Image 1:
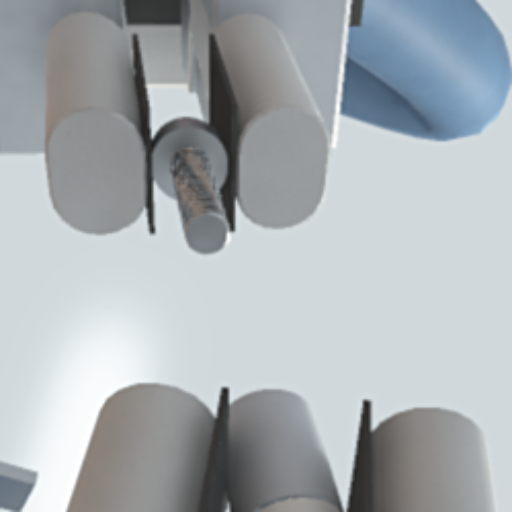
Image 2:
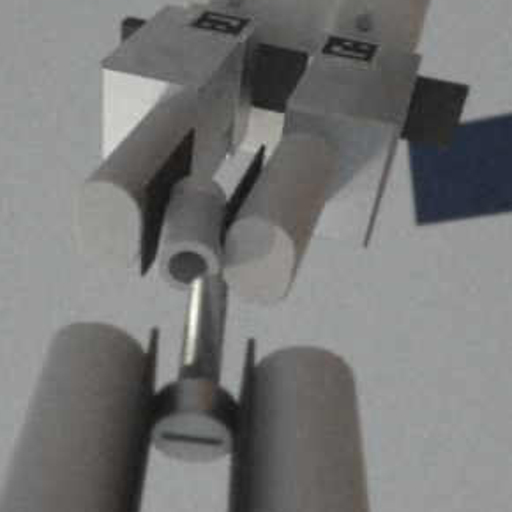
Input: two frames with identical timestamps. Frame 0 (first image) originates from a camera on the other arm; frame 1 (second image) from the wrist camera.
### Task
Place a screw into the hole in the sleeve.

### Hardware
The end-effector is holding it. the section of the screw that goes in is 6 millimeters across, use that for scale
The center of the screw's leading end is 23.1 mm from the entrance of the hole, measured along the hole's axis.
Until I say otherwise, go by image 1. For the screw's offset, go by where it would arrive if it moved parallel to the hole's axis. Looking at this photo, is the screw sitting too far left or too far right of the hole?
It's sitting too far left.
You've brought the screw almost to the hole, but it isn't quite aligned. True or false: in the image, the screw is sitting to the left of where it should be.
True
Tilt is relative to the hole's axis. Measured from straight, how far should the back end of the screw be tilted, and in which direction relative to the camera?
5°, toward the camera
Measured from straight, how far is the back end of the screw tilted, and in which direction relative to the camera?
5°, away from the camera
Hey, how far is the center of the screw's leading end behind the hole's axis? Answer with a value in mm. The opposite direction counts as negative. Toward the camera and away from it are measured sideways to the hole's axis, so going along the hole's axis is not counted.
-14
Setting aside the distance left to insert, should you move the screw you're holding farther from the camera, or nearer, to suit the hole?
Farther
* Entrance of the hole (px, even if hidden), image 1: x=265, y=426
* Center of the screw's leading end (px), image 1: x=207, y=234
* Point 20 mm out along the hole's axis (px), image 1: x=241, y=330
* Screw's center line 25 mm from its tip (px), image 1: x=189, y=163
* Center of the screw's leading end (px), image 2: x=209, y=287
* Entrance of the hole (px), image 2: x=188, y=267
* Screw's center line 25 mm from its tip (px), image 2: x=194, y=414
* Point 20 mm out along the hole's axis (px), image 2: x=177, y=336
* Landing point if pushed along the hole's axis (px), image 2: x=218, y=208
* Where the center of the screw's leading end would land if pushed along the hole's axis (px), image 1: x=231, y=340
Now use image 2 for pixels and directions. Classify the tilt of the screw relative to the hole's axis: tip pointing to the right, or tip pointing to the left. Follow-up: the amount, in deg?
0 degrees
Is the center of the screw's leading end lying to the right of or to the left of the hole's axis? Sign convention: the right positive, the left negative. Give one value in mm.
4
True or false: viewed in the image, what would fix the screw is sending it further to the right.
False
